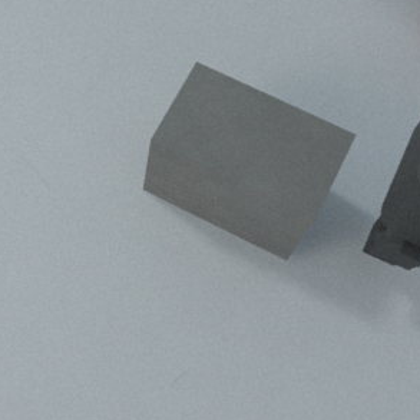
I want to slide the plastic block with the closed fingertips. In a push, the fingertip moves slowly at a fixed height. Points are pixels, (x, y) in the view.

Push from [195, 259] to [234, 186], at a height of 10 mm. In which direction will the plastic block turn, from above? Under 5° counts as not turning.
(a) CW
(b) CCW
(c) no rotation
c
